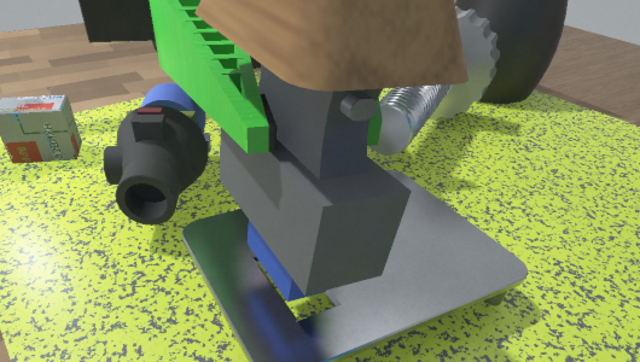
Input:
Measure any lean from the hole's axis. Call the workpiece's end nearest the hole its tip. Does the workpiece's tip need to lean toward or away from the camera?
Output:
It needs to lean away from the camera.

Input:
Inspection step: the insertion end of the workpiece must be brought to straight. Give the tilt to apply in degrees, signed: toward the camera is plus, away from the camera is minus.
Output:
-3°

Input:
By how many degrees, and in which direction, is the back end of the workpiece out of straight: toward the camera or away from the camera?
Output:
3°, away from the camera

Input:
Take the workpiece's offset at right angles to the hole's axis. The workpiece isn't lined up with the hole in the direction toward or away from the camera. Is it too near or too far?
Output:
Too near

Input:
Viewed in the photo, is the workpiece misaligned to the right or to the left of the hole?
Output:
Left

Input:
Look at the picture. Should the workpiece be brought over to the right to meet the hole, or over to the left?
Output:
right

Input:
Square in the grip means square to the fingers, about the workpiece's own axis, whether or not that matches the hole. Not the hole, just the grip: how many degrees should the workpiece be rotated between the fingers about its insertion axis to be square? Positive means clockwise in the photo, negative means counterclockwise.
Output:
16°

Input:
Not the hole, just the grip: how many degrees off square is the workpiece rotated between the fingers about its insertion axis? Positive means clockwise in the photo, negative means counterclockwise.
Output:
-16°

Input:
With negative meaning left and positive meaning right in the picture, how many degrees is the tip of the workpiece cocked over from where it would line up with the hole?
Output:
-5°

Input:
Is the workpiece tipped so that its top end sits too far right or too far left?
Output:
right

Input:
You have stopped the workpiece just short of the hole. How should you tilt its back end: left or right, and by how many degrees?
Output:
Left, 5°
